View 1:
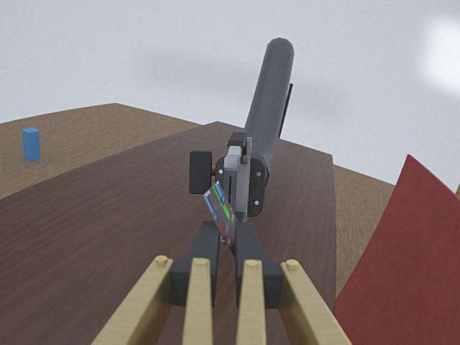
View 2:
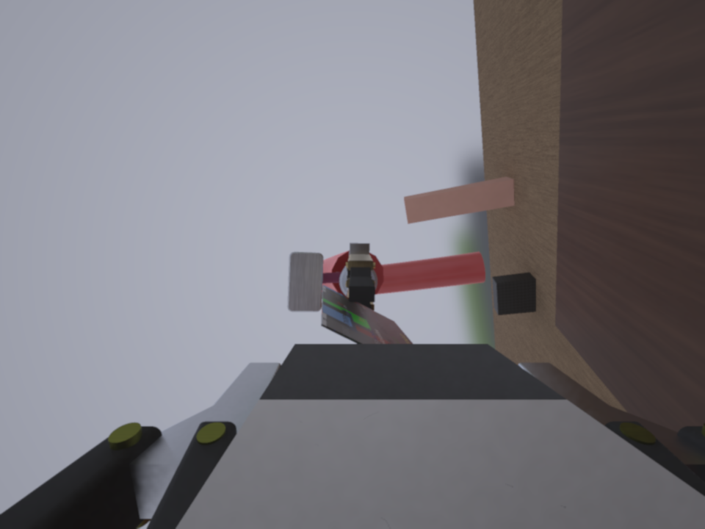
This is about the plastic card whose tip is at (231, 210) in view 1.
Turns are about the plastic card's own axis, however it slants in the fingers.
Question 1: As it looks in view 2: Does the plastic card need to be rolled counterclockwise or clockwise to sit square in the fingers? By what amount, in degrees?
counterclockwise, 27.5 degrees
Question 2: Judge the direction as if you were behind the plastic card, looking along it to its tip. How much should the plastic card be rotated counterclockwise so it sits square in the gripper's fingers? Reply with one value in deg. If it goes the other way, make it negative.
-27.5
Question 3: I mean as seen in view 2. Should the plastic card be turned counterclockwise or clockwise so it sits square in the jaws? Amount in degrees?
counterclockwise, 27.5 degrees
